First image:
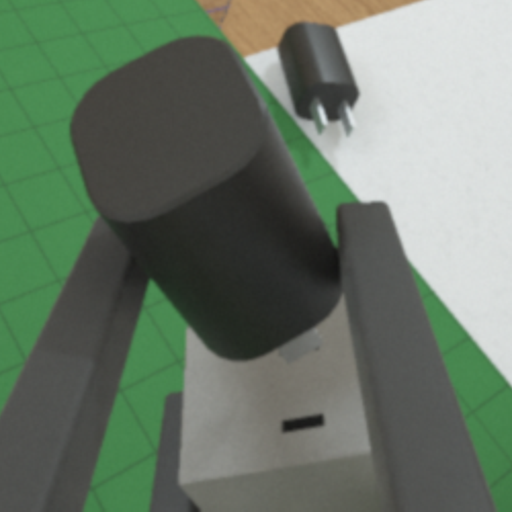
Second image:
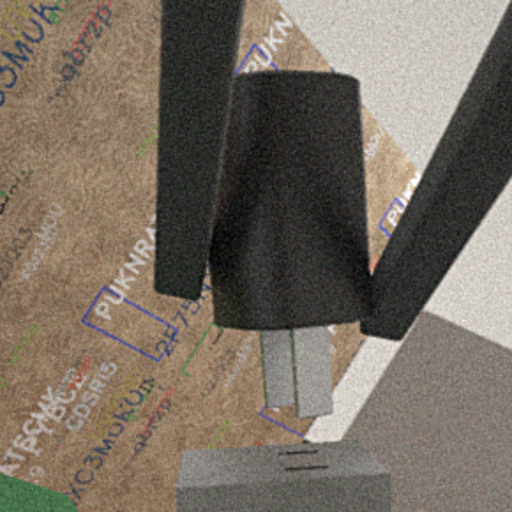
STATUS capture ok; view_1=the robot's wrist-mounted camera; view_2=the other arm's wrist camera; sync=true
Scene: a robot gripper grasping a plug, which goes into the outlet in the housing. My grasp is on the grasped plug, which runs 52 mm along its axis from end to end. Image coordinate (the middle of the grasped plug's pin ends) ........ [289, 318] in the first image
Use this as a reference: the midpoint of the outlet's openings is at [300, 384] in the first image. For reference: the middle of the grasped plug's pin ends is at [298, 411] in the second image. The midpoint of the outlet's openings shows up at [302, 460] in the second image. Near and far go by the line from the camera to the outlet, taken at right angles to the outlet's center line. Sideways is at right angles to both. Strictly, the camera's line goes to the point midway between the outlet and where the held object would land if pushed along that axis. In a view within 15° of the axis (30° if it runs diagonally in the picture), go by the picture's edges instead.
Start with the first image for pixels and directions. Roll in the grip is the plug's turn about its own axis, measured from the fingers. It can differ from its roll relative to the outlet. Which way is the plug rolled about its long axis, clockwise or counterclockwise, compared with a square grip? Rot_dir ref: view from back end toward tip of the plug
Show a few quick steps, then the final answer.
Across its tip, its midline runs from [272, 328] to [306, 308]
Square in the fingers, that would run from [270, 322] to [308, 315]
So it's rolled about 21° counterclockwise
=> counterclockwise
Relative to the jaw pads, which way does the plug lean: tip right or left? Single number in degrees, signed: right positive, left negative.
16
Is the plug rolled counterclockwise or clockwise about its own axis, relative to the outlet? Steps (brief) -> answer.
Across its tip, its midline runs from [272, 328] to [306, 308]
Matched to the outlet, that would run from [270, 322] to [308, 314]
So it's rolled about 20° counterclockwise
=> counterclockwise
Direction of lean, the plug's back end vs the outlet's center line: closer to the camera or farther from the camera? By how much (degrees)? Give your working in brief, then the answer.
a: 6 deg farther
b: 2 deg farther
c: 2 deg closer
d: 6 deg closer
If it were straight, the plug would be seen about 34° from end-on
It's seen about 32° from end-on
Its back end leans 34 - 32 = 2° closer to the camera, so its tip points farther from the camera
=> c
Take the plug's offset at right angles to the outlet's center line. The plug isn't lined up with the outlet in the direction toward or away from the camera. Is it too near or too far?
Too far
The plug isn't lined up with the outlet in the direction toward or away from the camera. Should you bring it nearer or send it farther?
Nearer
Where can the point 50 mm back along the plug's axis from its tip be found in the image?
[170, 130]
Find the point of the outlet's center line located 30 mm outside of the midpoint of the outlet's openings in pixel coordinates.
[245, 281]
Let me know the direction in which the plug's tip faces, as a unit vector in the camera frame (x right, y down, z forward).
[0.29, 0.68, 0.68]
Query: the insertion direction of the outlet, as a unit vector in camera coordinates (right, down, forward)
[0.26, 0.72, 0.64]
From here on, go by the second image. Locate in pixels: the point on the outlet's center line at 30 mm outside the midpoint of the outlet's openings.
[294, 274]
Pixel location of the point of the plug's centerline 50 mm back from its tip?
[276, 106]
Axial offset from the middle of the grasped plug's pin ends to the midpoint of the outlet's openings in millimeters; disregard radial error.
7.1 mm
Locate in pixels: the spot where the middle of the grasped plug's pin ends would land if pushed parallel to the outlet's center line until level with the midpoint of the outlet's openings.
[299, 451]
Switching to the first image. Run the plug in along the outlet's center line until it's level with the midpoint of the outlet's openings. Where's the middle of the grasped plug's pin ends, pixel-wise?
[300, 340]
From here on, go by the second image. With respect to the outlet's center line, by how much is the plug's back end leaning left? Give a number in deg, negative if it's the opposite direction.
1
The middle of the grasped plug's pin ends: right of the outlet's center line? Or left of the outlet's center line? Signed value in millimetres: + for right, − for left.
-0.4
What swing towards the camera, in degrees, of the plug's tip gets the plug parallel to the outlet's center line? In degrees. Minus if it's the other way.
3
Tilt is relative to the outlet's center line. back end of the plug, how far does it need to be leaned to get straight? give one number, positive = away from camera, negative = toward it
+3°
